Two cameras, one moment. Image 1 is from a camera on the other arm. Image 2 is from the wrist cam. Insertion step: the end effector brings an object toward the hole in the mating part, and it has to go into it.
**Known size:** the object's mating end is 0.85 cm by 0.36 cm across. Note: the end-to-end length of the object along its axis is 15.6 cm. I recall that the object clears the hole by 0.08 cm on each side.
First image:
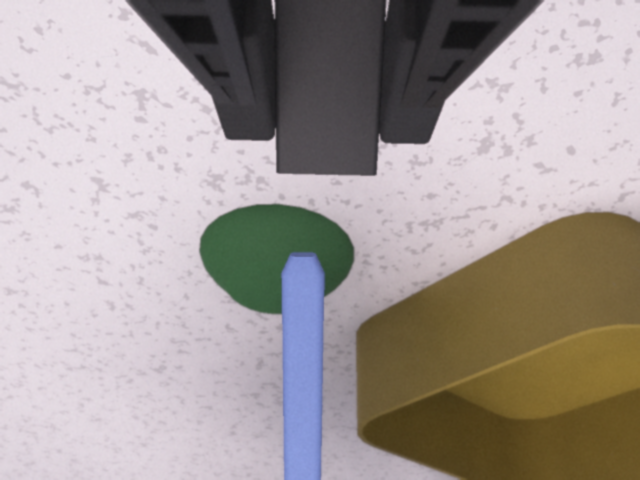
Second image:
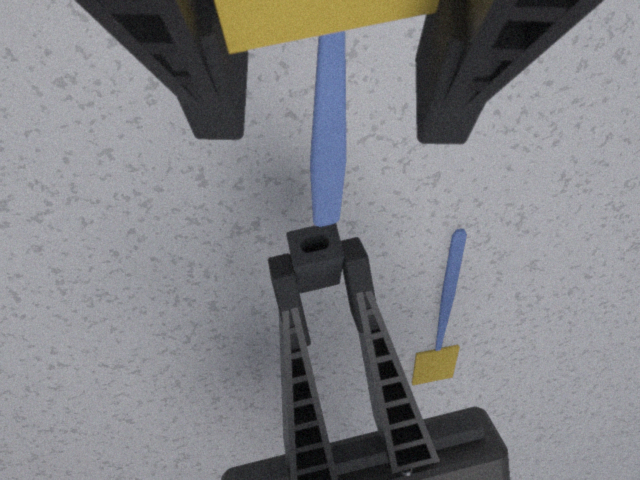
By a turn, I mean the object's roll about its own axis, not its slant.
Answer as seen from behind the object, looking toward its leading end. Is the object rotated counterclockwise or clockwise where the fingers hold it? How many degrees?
counterclockwise, 13.7°
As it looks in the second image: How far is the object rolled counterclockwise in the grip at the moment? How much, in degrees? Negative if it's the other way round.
13.7
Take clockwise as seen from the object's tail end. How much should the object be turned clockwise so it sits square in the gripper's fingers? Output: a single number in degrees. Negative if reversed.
13.7
